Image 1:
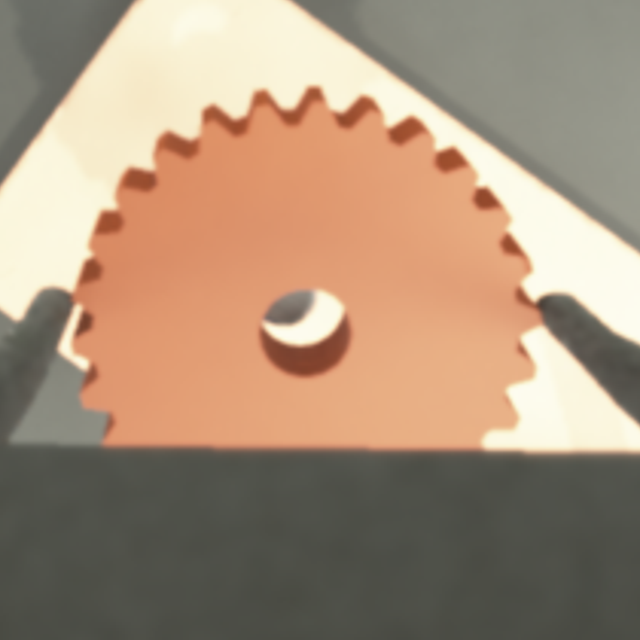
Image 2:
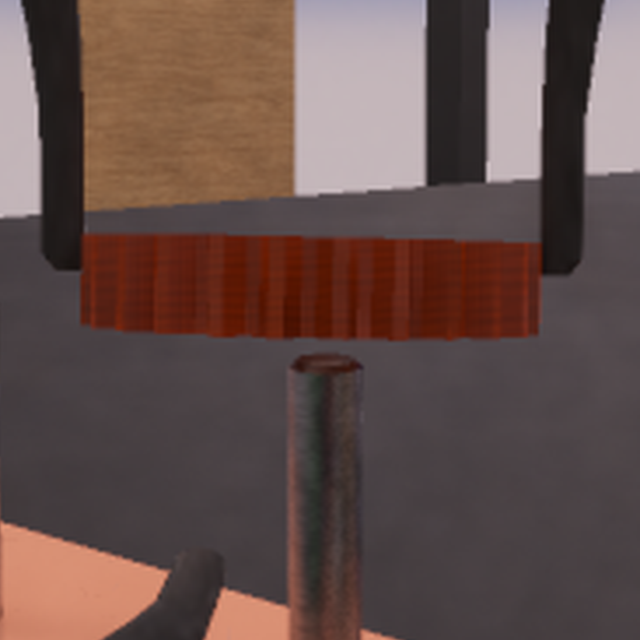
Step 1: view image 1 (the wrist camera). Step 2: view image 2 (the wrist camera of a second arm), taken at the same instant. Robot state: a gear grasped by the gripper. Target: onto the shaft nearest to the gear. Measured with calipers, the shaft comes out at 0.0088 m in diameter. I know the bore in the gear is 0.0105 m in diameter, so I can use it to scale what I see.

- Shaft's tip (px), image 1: (284, 294)
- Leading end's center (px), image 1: (300, 302)
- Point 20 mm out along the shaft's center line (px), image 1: (294, 331)
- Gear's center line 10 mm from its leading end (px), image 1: (305, 332)
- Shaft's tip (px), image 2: (325, 359)
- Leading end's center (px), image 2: (311, 327)
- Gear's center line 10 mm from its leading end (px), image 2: (312, 242)
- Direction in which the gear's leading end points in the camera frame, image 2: [-0.02, 1.00, -0.01]
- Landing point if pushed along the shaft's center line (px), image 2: (311, 358)
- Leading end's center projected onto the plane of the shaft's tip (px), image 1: (298, 296)
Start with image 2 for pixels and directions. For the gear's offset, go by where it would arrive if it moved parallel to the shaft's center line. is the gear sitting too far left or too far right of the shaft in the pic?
too far left
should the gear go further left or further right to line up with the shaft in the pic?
further right
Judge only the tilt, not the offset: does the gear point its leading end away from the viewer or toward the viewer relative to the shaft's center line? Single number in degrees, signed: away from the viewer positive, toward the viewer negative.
-7.6
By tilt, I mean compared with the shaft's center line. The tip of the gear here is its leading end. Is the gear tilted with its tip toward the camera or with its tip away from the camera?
It's tilted 7.6° with its tip toward the camera.
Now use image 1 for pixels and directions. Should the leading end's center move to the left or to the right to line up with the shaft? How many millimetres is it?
1.8 mm left
